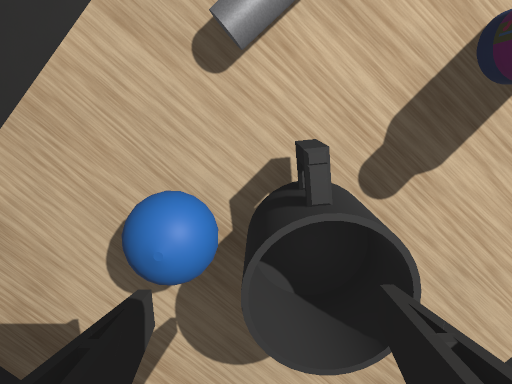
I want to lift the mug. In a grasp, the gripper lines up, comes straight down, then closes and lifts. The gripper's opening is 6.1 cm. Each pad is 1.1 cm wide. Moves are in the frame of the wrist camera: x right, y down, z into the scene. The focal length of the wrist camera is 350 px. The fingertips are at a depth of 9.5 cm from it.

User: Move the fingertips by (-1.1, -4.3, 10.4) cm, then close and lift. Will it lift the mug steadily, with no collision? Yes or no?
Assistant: No
